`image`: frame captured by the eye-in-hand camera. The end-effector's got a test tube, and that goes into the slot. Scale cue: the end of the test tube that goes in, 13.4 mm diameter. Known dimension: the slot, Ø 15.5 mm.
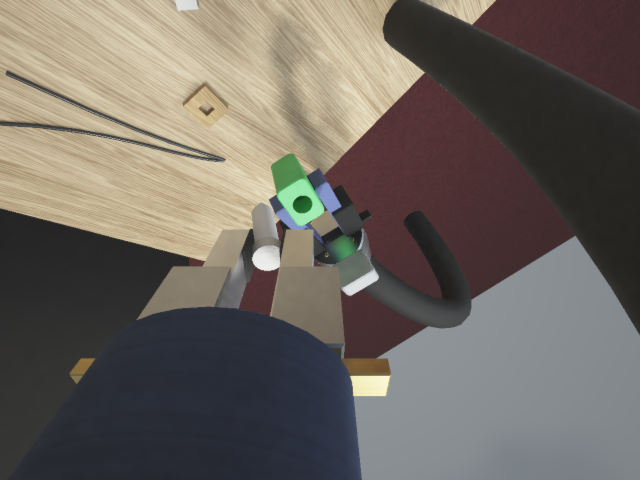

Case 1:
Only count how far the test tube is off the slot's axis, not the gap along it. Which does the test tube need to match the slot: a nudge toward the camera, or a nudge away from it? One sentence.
It needs a nudge away from the camera.
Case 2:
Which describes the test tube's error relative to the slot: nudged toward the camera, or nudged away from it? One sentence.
It's nudged toward the camera.
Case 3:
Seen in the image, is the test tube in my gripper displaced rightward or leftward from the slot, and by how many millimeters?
Leftward, 28 mm
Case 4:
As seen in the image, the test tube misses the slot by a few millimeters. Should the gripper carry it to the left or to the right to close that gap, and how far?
To the right, 28 mm
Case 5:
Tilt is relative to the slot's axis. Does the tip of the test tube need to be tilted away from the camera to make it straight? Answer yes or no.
yes
